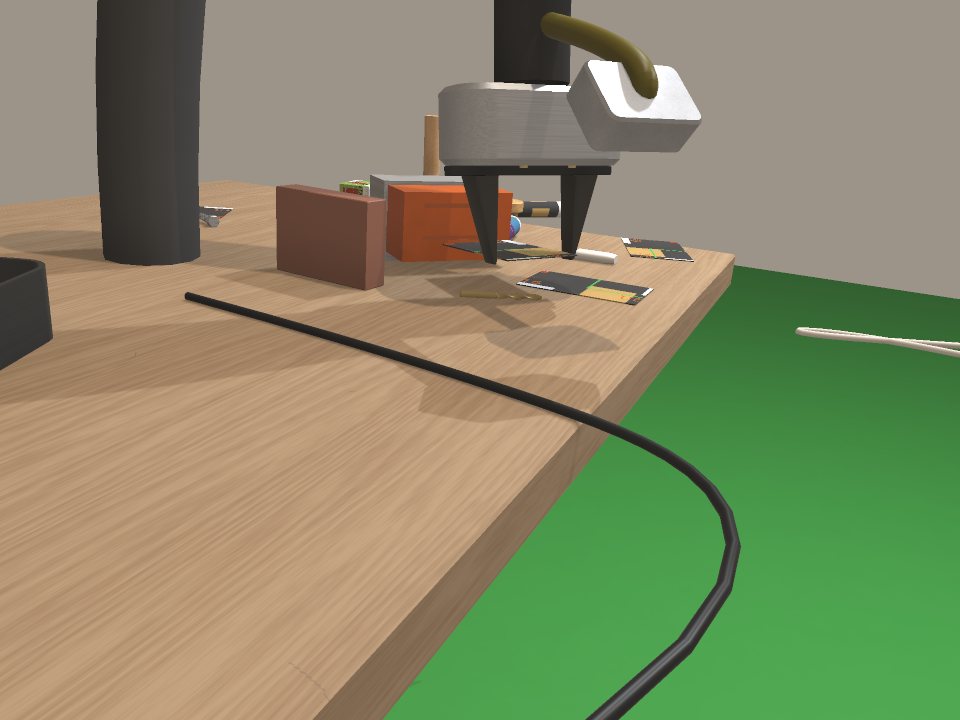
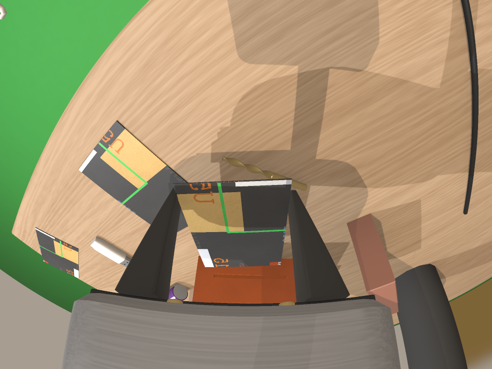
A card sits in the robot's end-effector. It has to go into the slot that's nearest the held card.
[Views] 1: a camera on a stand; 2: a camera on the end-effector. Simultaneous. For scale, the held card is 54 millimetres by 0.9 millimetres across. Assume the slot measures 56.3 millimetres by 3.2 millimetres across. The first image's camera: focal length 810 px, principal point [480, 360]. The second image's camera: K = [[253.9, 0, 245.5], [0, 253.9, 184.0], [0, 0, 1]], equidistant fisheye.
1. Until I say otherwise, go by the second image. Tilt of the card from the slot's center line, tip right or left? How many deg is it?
Right, 5°

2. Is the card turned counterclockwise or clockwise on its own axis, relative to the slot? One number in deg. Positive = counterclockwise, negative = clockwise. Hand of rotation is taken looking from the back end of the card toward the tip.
+1

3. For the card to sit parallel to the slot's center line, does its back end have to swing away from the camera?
Yes

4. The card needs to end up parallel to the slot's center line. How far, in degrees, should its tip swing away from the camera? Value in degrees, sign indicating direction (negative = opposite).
-5

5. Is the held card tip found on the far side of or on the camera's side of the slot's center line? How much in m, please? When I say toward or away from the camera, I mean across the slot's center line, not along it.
0.000 m
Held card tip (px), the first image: [475, 242]
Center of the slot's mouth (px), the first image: [458, 237]
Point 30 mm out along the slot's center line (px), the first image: [475, 246]
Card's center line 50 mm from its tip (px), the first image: [512, 251]
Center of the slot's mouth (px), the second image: [251, 276]
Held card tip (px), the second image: [242, 266]
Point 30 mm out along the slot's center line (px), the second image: [253, 255]
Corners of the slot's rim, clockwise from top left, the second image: [214, 273], [287, 275], [287, 278], [213, 277]
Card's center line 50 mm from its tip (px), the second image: [237, 227]
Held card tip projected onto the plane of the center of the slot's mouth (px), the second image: [241, 275]
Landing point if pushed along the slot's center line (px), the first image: [467, 238]
